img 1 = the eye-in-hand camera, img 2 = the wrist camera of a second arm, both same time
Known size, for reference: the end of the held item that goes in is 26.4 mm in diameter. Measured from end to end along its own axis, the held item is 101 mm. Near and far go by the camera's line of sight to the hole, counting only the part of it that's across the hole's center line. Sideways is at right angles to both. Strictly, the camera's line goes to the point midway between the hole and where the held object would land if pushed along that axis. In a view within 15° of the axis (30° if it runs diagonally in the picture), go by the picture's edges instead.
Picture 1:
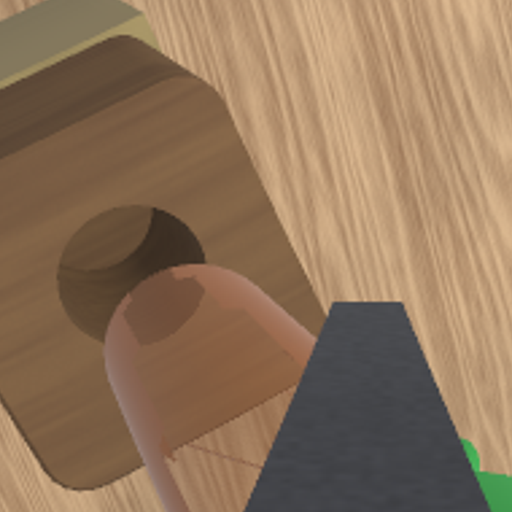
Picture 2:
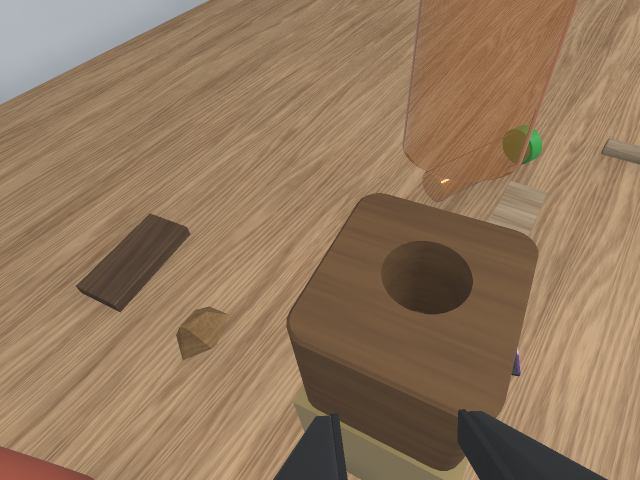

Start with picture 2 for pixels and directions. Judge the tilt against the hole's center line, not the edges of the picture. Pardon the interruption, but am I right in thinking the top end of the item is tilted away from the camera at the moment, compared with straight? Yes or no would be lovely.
Yes
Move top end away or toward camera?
toward
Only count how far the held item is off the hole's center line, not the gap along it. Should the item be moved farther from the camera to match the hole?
No
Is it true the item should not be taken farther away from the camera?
Yes
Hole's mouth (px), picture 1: (132, 277)
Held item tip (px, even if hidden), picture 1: (194, 349)
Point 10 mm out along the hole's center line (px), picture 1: (144, 296)
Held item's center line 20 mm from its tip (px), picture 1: (223, 391)
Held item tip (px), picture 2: (459, 152)
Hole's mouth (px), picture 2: (426, 275)
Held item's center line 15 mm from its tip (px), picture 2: (474, 87)
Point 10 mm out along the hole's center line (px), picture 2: (430, 255)
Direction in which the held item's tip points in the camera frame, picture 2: [0.03, 0.74, 0.68]
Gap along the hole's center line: 45 mm
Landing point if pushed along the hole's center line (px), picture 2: (434, 267)
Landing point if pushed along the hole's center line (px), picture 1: (130, 256)
